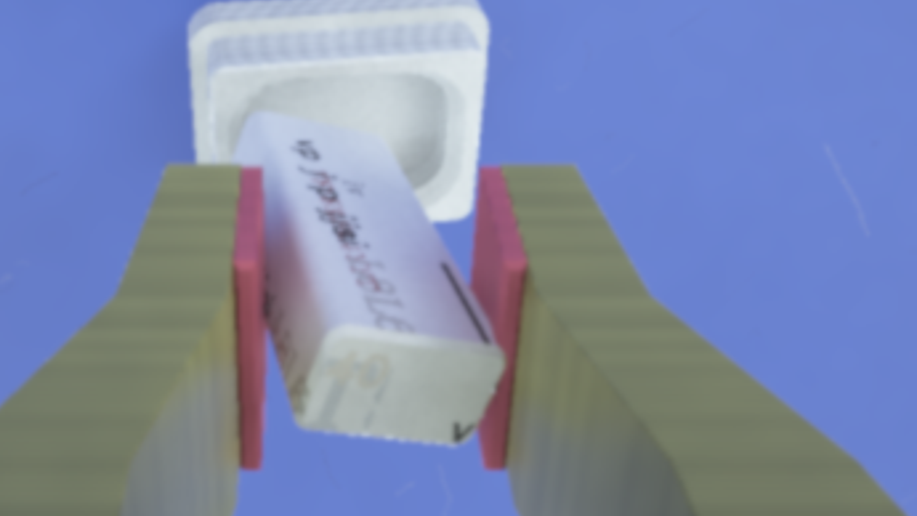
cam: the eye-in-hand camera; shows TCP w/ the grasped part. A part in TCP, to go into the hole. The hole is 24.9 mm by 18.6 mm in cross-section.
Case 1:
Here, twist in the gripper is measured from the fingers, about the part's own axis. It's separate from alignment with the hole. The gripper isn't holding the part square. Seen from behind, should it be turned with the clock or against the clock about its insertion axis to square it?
It should be turned against the clock.
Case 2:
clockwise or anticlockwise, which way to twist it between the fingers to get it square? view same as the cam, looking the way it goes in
anticlockwise
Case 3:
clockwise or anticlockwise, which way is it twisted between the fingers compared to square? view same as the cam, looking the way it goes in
clockwise
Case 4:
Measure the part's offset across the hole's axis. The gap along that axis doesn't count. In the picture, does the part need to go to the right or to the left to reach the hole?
It needs to go to the right.
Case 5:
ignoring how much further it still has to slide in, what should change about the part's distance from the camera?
make it farther
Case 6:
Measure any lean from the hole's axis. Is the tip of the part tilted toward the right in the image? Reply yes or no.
no
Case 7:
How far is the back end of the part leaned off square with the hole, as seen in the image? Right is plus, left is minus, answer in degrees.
7°
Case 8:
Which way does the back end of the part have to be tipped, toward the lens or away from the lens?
Away from the lens
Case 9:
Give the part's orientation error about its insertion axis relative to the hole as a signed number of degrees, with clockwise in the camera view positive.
21°
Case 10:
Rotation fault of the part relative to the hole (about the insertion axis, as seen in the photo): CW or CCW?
CW
